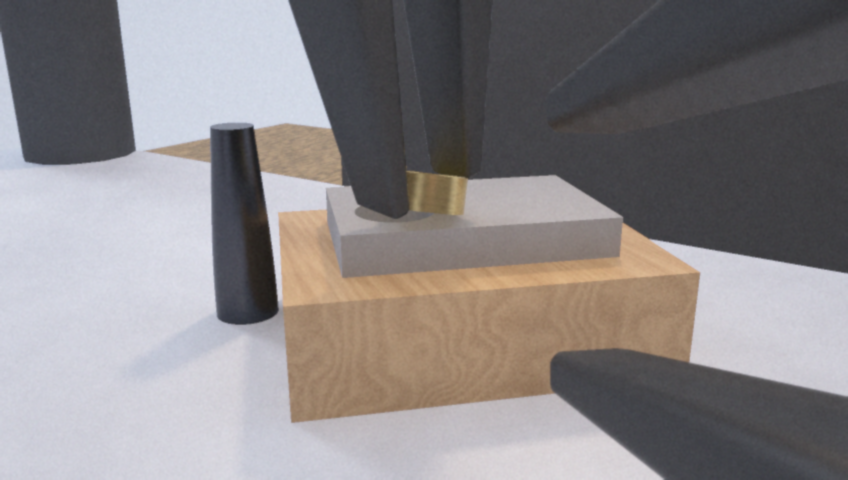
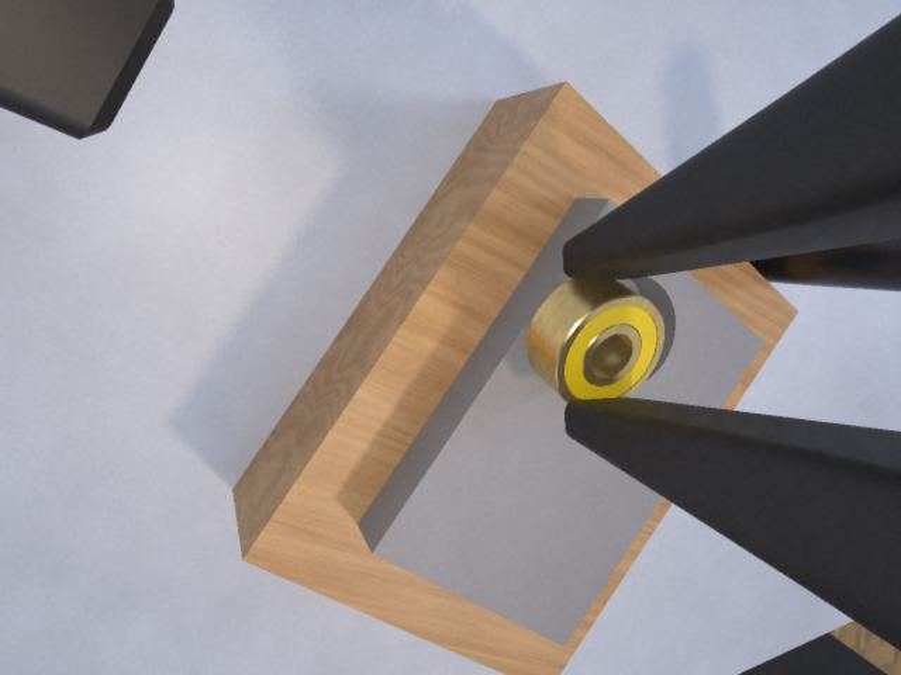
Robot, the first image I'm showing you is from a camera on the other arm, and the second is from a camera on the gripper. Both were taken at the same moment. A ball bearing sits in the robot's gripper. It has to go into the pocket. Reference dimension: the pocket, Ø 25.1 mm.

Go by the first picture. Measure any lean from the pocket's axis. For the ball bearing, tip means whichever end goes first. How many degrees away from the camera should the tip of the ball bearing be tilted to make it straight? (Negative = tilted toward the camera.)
13°
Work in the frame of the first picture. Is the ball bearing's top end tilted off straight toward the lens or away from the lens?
Away from the lens, 13 degrees.
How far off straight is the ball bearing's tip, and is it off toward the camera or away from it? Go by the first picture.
13°, toward the camera
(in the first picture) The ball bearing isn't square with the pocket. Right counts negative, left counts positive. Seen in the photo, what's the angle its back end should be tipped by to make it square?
7°
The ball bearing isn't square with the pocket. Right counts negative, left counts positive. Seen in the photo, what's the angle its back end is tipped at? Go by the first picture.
-7°
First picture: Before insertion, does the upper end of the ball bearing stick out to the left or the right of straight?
right
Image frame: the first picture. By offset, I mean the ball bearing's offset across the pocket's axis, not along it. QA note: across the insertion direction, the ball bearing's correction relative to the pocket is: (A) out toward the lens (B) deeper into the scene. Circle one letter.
B
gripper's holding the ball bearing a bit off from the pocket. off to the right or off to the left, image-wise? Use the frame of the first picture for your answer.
to the right
